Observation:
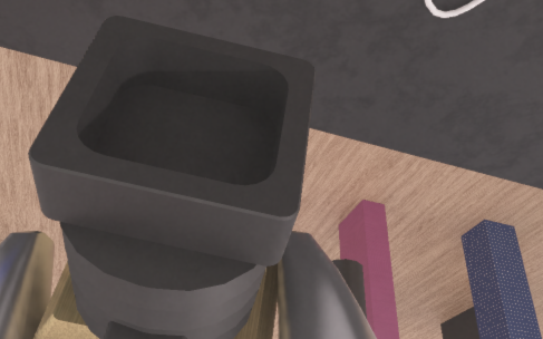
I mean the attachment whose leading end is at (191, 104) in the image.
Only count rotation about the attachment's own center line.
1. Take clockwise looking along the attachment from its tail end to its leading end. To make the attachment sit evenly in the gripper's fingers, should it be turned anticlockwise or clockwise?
clockwise
